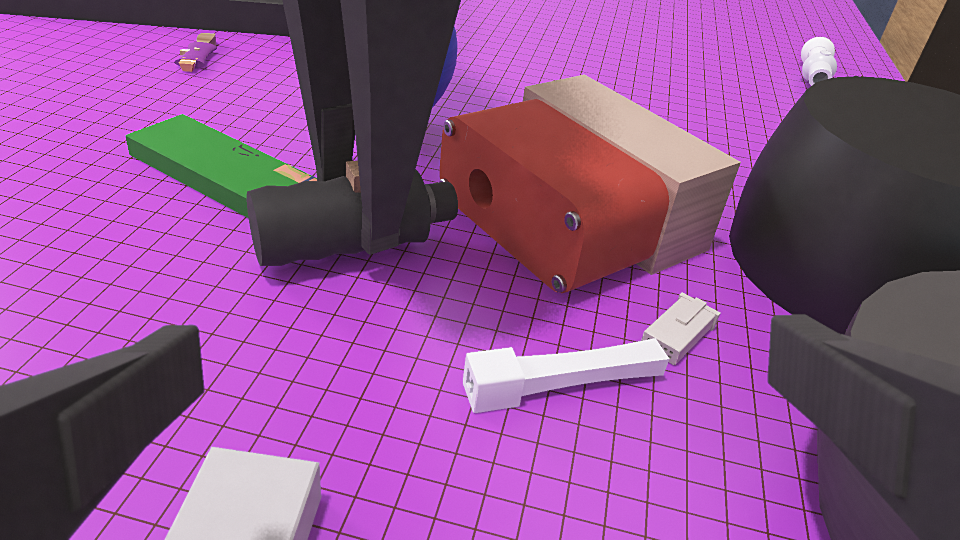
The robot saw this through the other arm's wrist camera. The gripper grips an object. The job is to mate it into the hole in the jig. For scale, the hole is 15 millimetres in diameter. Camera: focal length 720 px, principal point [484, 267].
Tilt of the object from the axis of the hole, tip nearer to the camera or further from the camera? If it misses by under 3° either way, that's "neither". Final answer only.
nearer

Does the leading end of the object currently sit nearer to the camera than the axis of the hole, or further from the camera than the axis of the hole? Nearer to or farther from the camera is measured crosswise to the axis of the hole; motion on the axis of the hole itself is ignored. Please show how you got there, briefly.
Tip at [451, 200], hole at [480, 188]
Gap along the axis ≈ 12.7 mm
Pushed straight in, it lands at [479, 192]
Its miss has a component of 2.4 px further from the camera
Scale that way ≈ 1.46 px/mm
Offset = 2.4 / 1.46 = 1.6 mm
Answer: further

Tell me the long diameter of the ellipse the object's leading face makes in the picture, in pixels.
37 px

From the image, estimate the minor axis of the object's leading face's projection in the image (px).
13 px

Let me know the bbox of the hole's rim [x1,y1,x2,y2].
[468, 168, 492, 208]

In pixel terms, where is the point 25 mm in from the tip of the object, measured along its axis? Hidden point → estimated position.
[384, 210]

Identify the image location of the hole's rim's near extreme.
[491, 185]

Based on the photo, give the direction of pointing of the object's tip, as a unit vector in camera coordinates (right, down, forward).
[0.91, -0.17, 0.39]

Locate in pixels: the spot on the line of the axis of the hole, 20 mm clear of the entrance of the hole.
[435, 201]

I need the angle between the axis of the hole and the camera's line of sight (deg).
57°

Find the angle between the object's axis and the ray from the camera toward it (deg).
69°
